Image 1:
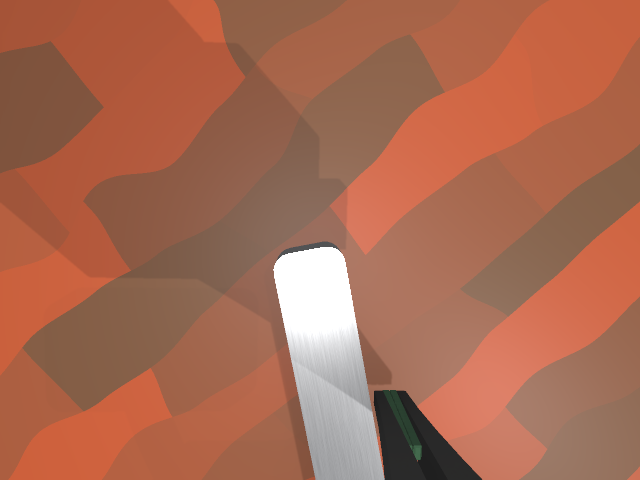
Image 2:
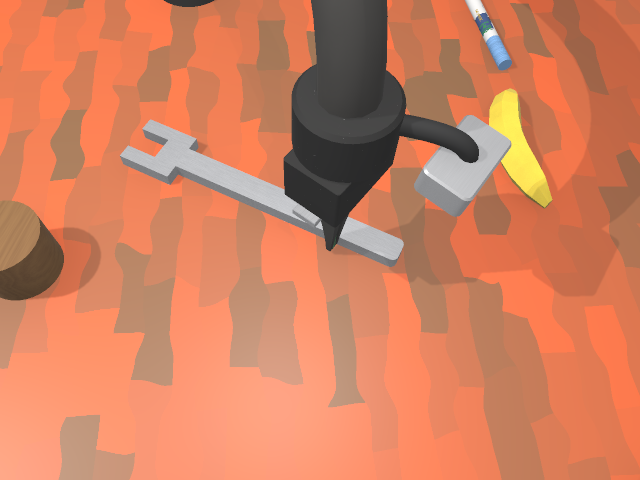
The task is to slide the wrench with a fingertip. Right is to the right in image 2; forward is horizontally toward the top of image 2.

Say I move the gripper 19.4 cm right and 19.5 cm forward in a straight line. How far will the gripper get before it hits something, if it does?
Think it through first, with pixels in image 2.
Path of the gripper's tip: [331, 246] to [505, 94]
Height above the table: 0.6 cm to 0.6 cm
After 0.1 cm, a finger hits the wrench at [334, 235].
Answer: About 0.1 cm
